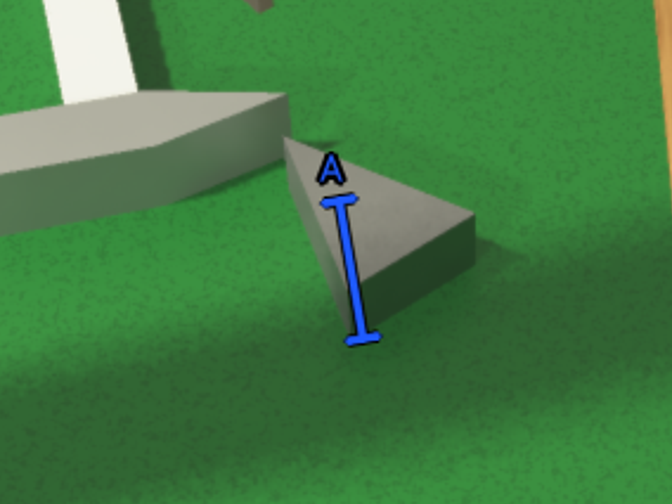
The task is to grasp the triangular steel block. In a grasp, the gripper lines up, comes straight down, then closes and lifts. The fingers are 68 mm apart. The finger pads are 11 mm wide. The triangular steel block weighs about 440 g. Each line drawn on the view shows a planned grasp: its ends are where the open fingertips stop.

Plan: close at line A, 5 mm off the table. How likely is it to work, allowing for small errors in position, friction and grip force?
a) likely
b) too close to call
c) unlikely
c
